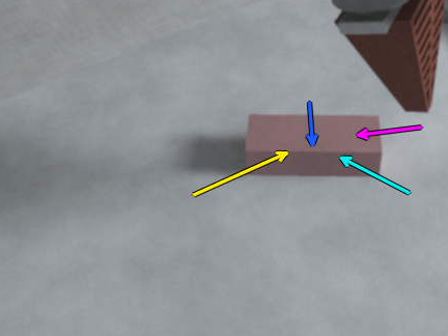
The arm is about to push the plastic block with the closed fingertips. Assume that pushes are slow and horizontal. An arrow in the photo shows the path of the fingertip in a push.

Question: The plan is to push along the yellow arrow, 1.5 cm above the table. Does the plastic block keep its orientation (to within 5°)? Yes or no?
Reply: No
